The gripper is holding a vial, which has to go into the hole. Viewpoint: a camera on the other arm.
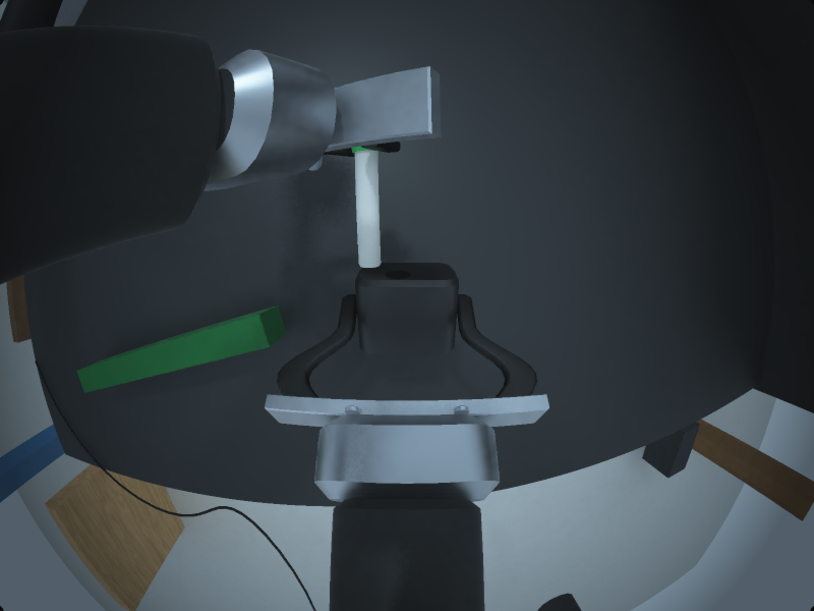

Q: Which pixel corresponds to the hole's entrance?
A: x=397, y=274

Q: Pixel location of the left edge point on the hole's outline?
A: x=384, y=274

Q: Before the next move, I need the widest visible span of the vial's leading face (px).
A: 20 px

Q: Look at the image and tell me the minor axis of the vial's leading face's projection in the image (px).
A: 4 px

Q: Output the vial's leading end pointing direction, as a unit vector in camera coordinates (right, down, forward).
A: [0.01, 0.94, 0.35]

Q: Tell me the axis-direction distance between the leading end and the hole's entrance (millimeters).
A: 2 mm

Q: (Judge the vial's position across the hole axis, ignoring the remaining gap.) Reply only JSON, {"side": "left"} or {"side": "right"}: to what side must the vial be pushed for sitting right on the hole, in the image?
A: {"side": "right"}

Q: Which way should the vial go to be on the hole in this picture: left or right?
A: right

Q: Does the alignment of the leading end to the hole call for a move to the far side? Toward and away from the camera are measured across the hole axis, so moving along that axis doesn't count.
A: No

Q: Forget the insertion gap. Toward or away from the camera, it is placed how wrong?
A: Too far away from the camera

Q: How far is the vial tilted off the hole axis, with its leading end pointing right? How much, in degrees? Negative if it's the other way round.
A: 0.5
